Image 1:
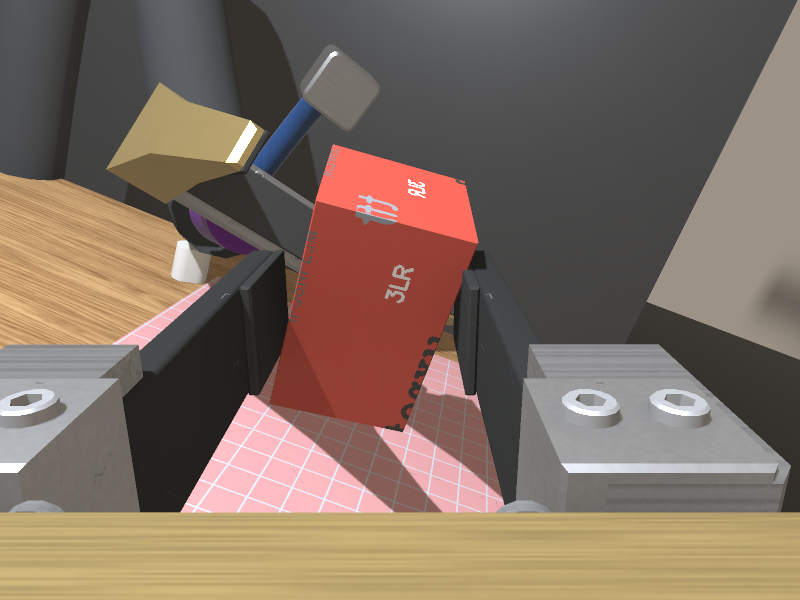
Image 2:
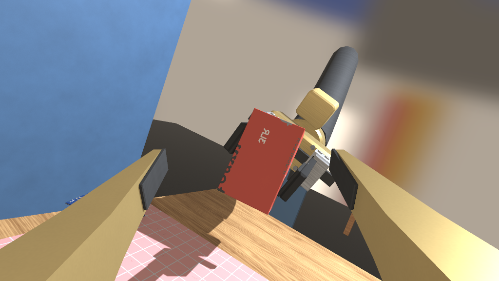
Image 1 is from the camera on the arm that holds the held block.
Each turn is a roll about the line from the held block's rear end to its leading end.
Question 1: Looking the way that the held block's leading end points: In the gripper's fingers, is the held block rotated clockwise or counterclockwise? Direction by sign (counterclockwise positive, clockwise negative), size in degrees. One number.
-16
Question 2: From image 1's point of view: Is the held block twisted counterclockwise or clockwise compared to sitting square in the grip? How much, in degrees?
clockwise, 16°
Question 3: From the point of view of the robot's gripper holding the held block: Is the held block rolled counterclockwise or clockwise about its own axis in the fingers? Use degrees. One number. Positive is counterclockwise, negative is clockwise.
-16
